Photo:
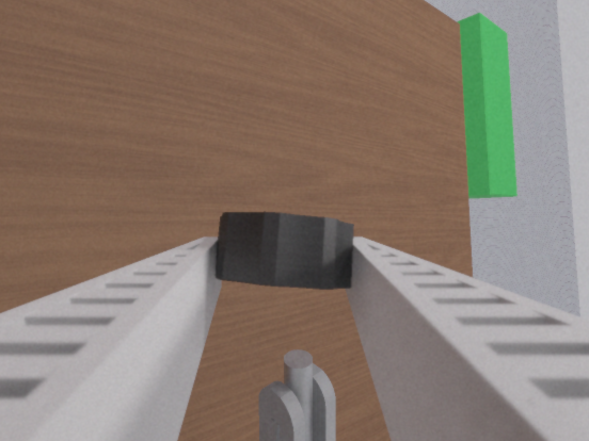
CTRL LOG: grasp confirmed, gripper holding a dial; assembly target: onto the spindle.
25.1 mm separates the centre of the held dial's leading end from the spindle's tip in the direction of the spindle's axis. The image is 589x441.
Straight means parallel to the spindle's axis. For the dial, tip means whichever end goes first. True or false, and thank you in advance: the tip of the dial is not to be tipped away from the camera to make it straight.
False
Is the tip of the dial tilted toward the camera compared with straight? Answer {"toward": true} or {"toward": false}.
{"toward": true}
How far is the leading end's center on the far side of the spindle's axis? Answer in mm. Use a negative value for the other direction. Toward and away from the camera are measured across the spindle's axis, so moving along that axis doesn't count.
-8.2
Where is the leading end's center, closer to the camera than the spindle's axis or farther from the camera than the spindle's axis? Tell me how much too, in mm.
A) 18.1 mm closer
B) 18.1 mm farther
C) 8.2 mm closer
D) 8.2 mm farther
C
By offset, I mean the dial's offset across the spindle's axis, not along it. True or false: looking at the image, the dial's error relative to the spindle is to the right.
False
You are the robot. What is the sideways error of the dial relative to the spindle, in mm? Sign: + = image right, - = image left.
-3.7 mm
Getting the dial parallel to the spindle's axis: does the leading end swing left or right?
right
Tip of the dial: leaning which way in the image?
Left
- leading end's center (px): (281, 282)
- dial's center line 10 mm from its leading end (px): (284, 235)
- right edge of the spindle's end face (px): (312, 358)
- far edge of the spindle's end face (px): (297, 349)
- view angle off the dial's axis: 87°
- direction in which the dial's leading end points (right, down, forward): [-0.08, 0.98, -0.18]
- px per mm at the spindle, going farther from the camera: 2.6
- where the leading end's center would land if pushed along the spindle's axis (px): (283, 382)
